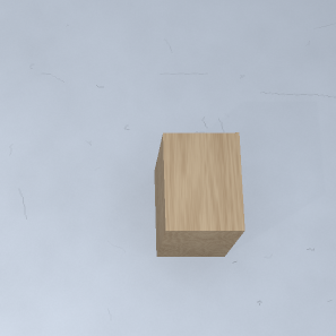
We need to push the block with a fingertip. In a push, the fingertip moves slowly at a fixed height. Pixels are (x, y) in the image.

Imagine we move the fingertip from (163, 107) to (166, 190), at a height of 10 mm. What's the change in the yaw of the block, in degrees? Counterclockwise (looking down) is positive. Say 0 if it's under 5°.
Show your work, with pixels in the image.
In the image, it goes mostly down.
The center of mass is at (195, 198). Projected to the push's height, it's at (191, 208).
The push's line passes left of the center of mass.
Pushing down, left of the center of mass, turns it counterclockwise.
Answer: 19
